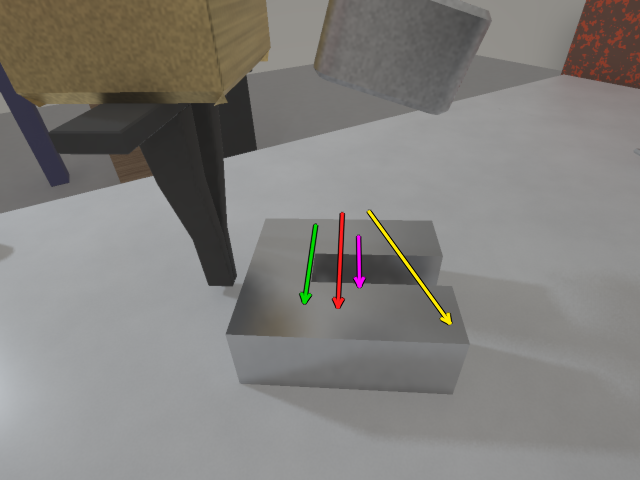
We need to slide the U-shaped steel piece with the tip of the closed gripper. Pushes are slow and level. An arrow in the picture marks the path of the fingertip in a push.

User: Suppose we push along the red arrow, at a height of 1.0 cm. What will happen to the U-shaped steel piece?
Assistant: It slides along with almost no turn.
